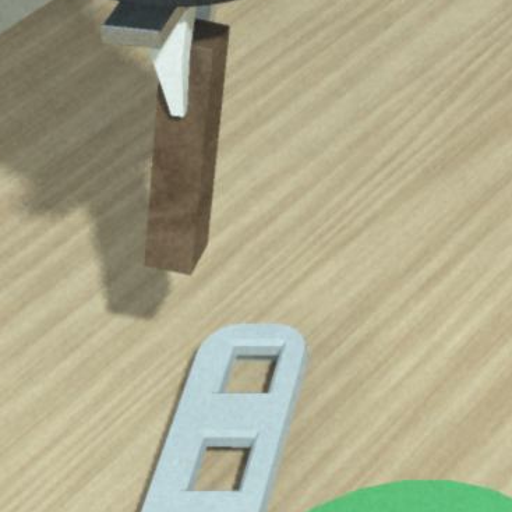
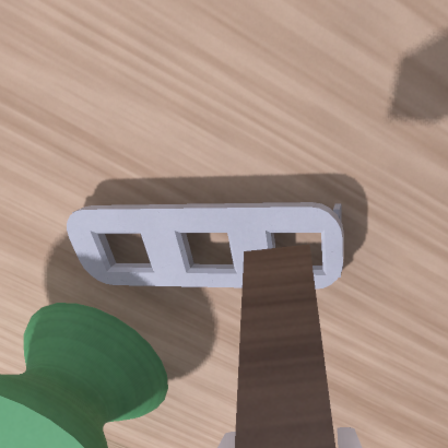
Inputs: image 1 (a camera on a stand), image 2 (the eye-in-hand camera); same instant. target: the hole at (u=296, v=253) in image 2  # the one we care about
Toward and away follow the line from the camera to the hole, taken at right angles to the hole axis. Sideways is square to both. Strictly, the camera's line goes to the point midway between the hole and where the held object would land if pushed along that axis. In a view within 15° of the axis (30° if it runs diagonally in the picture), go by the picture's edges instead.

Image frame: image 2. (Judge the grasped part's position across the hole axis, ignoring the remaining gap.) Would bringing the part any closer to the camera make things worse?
Yes

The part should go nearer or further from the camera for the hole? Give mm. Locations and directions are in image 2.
Further, 18 mm.

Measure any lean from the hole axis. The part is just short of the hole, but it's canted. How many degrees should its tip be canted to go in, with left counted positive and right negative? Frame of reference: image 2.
-19°

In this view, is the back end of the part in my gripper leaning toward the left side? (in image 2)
No

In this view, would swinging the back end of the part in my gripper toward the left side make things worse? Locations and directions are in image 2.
No

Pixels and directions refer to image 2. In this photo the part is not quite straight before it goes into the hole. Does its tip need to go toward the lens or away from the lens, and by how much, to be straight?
Away from the lens, 7°
